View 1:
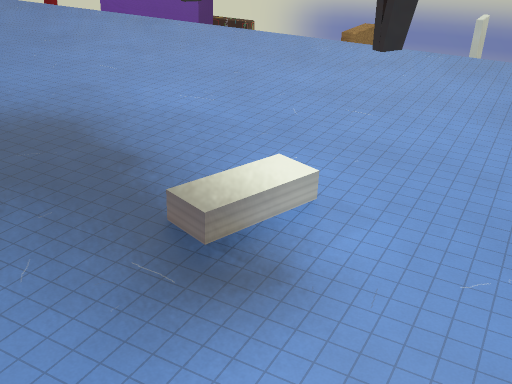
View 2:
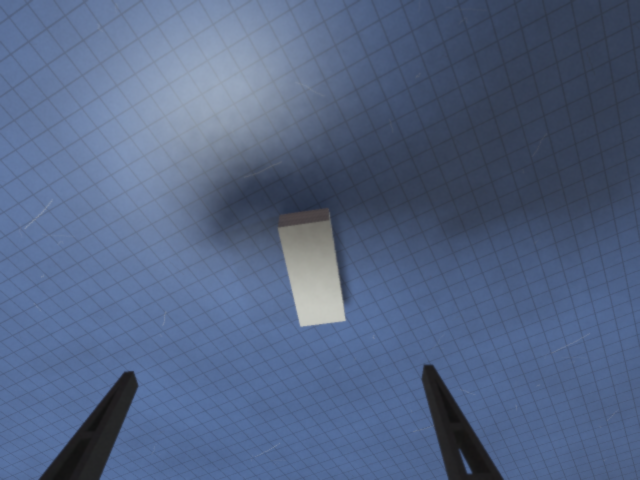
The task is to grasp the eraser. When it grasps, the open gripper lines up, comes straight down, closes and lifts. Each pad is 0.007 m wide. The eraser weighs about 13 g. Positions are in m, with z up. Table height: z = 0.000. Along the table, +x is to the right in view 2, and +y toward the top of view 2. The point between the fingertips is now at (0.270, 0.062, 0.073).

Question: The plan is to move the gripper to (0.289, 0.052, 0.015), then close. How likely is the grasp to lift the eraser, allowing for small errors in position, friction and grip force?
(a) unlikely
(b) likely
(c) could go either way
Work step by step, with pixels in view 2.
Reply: Open fingertips: (225, 298) and (431, 293)
Their height above the table: 0.015 m
Way in: clear.
Between the pads: nothing. They close 0.002 m short of it.
Answer: a

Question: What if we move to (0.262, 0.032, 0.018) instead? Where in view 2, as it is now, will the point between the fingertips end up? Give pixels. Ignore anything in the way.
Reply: (272, 331)

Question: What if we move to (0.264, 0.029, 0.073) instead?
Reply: (269, 436)

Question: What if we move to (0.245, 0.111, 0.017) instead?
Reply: (221, 180)

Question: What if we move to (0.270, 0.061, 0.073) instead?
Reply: (279, 377)
